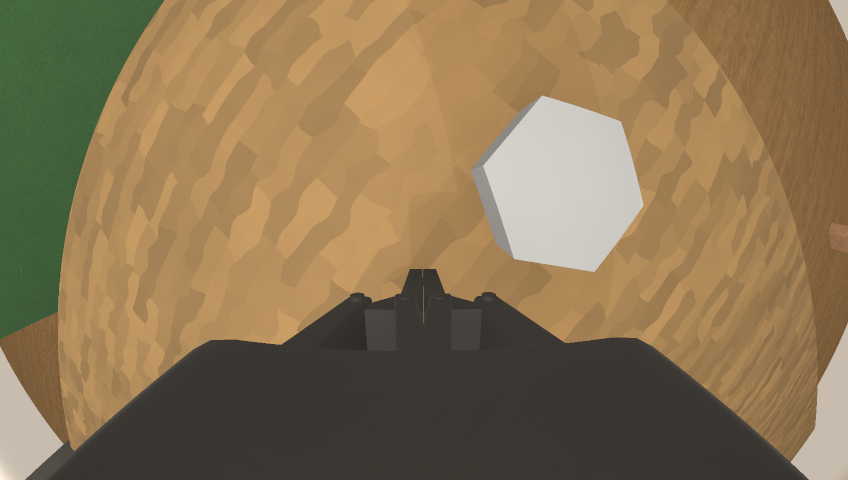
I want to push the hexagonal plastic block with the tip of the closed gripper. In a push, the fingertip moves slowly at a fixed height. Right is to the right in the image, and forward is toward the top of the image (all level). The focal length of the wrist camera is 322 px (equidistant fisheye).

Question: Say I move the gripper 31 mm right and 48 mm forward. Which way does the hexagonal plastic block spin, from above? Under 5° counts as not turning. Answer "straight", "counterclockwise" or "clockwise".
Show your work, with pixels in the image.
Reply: The push goes from [423, 292] to [495, 183].
In the image, it goes mostly up.
The center of mass is at [557, 185]. Projected to the push's height, it's at [548, 185].
The push's line passes left of the center of mass.
Pushing up, left of the center of mass, turns it clockwise.
Answer: clockwise

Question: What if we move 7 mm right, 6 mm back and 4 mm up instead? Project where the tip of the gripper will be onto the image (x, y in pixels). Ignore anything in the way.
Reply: [438, 307]

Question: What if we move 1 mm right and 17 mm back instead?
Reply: [424, 327]

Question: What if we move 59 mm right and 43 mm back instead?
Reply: [538, 368]

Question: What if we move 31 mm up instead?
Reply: [423, 320]

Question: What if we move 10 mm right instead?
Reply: [444, 292]

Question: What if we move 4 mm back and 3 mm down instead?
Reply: [423, 298]
